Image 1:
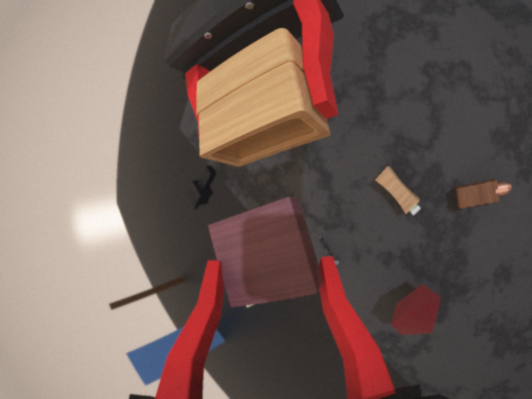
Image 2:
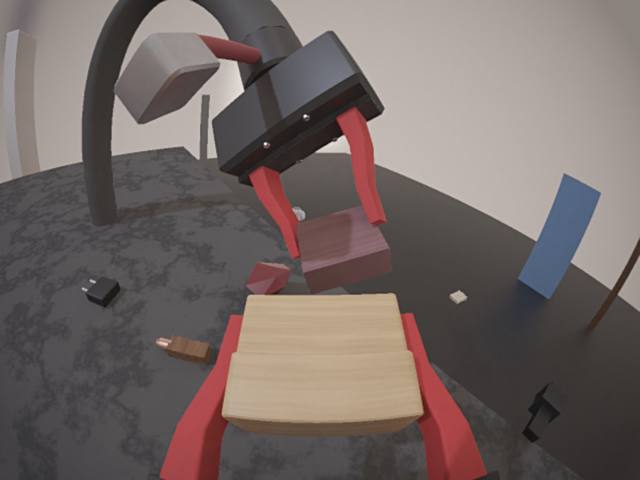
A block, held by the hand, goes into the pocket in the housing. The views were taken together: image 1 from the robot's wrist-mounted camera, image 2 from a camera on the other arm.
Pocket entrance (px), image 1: (263, 144)
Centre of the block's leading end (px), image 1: (252, 212)
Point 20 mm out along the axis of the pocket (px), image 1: (268, 183)
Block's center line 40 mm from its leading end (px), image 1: (274, 286)
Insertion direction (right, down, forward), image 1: [-0.12, -0.98, 0.15]
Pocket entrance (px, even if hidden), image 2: (321, 317)
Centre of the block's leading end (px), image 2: (349, 272)
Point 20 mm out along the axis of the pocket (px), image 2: (321, 283)
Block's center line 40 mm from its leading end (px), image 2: (335, 229)
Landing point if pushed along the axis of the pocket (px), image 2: (354, 322)
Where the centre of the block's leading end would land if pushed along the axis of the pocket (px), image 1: (246, 155)
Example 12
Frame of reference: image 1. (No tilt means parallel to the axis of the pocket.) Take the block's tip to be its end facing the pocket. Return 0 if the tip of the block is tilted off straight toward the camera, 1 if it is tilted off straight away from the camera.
1
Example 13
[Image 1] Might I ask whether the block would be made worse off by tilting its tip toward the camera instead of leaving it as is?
No
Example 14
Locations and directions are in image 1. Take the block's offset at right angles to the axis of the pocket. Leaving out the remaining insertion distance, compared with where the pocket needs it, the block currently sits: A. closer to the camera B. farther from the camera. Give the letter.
B
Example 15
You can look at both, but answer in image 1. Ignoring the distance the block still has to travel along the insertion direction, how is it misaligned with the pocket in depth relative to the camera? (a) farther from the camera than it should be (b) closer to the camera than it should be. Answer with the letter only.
a
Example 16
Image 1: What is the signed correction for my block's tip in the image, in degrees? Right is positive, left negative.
9°
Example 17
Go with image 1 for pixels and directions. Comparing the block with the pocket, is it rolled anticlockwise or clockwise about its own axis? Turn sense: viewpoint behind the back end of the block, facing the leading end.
Clockwise
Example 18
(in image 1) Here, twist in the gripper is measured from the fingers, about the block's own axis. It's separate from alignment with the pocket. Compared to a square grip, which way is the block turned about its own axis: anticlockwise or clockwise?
Anticlockwise
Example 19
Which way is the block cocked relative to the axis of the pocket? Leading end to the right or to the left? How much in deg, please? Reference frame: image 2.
Right, 9°
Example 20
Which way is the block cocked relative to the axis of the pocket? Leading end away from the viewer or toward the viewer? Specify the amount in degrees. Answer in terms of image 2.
Toward, 3°
